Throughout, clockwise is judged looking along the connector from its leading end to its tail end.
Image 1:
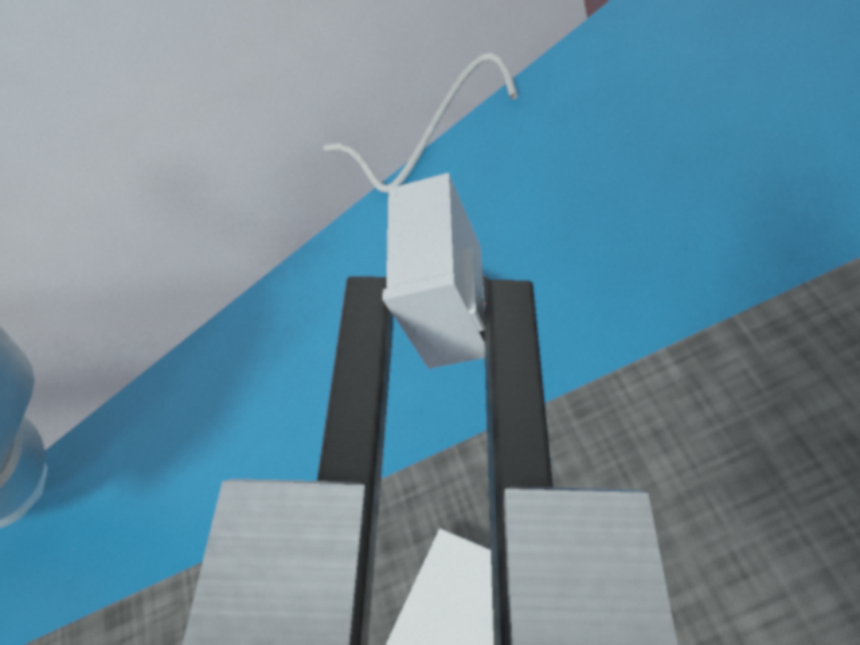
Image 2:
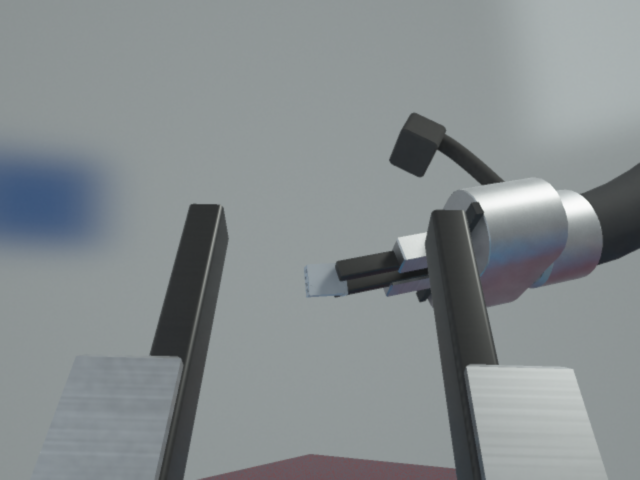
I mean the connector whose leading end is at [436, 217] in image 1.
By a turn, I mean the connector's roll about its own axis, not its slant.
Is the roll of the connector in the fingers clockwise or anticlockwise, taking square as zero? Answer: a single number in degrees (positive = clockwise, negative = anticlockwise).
+19
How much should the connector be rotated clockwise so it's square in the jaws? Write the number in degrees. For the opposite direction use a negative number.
-19
